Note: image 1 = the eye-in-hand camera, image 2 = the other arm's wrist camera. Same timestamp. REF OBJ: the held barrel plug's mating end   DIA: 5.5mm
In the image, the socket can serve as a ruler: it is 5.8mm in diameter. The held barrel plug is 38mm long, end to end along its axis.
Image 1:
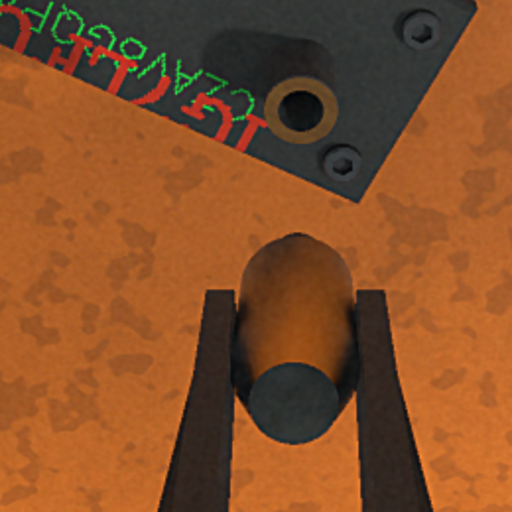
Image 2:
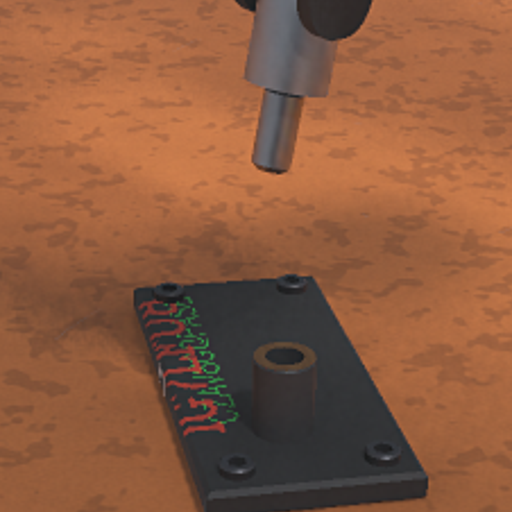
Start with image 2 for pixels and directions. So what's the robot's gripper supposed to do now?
Tilt the held barrel plug's back end 10° to the left and 9° toward the viewer, pivoting on its tip. Shift the held barrel plug 3 mm to the right and 2 mm away from the viewer. Then push it straight in.
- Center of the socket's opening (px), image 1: [300, 111]
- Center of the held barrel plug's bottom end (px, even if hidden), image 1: [297, 254]
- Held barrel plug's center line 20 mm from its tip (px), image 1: [295, 322]
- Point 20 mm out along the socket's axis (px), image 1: [301, 189]
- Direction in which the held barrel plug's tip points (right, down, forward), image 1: [0.01, -0.28, 0.96]
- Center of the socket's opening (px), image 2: [284, 356]
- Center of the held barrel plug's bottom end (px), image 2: [269, 169]
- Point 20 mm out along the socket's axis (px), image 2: [288, 226]
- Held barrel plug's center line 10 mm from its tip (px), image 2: [284, 93]
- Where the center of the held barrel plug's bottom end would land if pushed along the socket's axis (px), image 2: [265, 361]
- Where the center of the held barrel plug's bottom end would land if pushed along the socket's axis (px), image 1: [297, 134]
